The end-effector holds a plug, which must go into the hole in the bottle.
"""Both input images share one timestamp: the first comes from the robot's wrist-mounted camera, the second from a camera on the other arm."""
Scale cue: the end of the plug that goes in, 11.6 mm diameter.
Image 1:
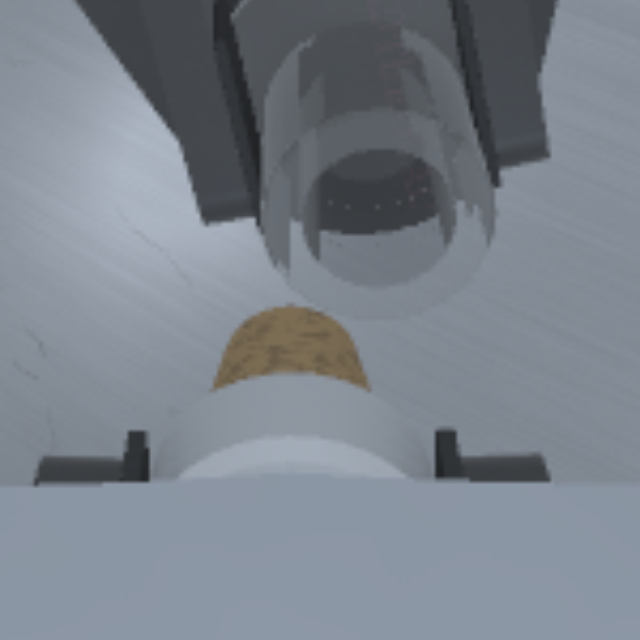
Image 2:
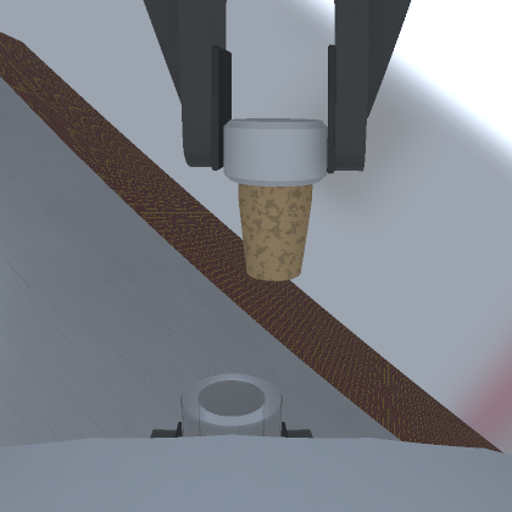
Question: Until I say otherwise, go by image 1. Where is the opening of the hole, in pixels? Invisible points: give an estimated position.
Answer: x=379, y=219

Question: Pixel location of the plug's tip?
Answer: x=291, y=364

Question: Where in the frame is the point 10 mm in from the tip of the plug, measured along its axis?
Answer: x=291, y=438

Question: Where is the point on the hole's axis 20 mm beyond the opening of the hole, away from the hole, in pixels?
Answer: x=393, y=330

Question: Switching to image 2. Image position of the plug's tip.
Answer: x=273, y=271

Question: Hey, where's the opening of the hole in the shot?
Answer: x=231, y=397

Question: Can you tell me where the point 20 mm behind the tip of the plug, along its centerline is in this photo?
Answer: x=275, y=149

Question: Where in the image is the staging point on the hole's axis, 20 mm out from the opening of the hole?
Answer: x=231, y=300

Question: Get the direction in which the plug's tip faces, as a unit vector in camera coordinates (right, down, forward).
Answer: [0.00, 0.99, 0.12]

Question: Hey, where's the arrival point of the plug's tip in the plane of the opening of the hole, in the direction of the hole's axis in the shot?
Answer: x=269, y=402

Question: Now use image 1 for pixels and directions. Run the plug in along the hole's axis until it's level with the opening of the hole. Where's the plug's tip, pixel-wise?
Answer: x=289, y=216

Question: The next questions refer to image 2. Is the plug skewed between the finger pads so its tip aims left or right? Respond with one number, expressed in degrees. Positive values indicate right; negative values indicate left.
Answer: 0

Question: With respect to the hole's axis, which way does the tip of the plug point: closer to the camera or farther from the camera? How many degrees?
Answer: 0°

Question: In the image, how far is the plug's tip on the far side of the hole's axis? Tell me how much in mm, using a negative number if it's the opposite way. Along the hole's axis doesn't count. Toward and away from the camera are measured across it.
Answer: -1.5

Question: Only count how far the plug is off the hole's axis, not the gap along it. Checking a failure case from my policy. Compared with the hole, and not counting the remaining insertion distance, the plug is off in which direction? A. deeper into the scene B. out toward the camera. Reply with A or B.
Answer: B

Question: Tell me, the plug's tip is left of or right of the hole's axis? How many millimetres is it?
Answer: right, 7.0 mm

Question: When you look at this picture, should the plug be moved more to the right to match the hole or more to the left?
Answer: left

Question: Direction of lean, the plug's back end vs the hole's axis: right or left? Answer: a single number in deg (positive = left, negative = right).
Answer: 0
